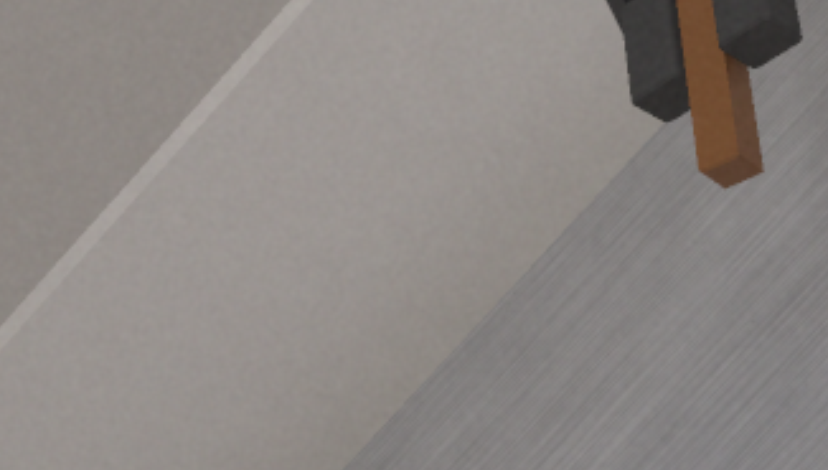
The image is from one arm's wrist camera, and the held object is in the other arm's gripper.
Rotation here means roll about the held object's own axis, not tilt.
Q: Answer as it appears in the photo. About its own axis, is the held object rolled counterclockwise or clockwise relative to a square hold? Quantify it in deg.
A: clockwise, 7 degrees
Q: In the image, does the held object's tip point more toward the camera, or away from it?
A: toward
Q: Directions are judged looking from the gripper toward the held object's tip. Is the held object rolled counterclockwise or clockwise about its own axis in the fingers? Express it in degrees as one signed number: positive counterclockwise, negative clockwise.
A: 7
